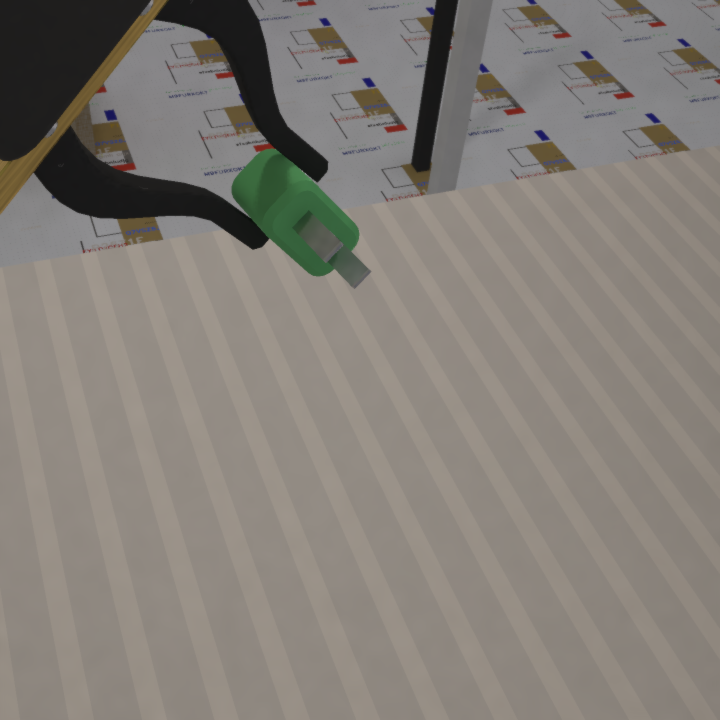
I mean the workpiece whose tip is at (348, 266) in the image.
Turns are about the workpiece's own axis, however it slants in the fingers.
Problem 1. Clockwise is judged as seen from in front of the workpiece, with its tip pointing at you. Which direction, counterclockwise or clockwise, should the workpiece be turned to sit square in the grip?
counterclockwise
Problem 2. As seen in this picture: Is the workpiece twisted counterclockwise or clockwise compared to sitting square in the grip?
clockwise
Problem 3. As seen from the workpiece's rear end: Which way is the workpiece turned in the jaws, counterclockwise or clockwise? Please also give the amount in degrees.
counterclockwise, 5°
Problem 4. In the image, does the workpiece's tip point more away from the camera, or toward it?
toward
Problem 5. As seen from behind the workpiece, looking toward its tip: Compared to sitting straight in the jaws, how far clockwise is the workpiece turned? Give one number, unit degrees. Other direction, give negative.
-5
